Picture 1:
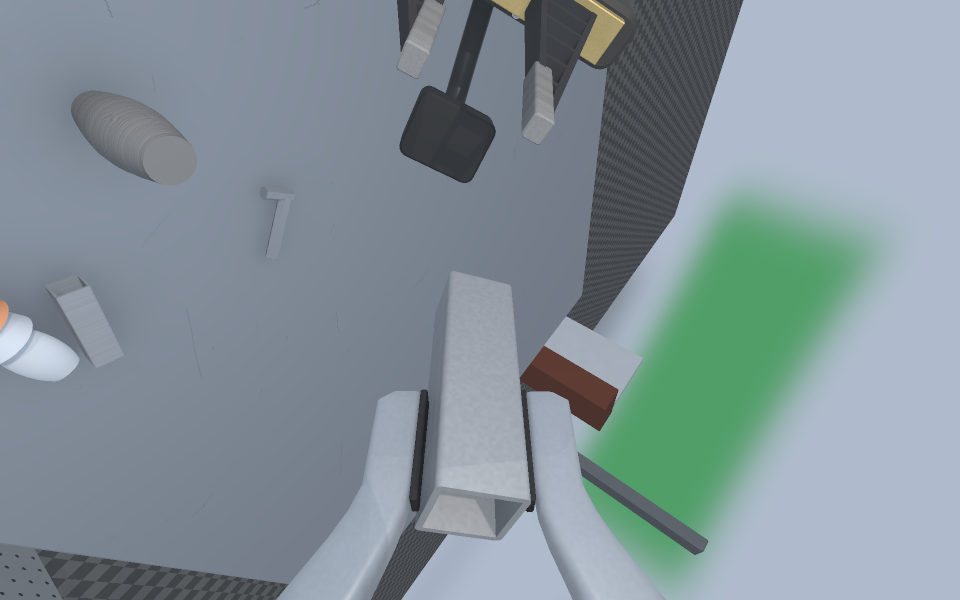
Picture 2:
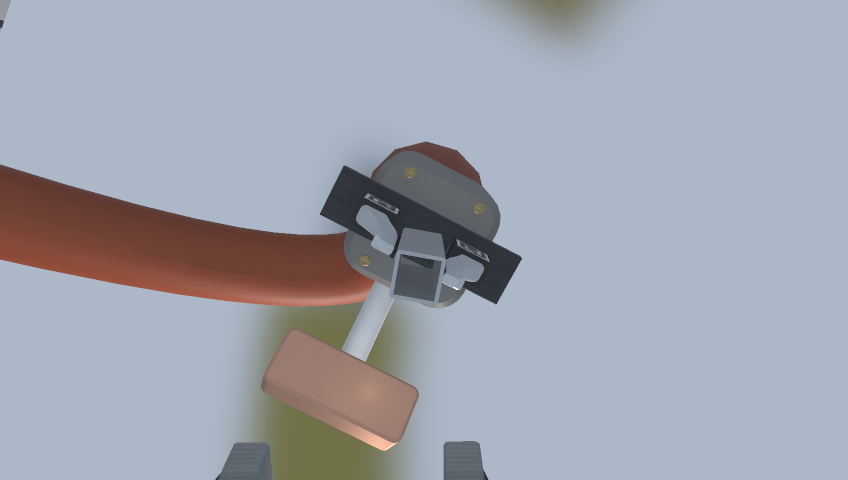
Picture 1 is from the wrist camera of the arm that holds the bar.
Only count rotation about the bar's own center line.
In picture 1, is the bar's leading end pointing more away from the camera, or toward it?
Away

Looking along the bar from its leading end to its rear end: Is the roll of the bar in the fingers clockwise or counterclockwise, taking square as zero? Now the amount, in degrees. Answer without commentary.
Counterclockwise, 17°
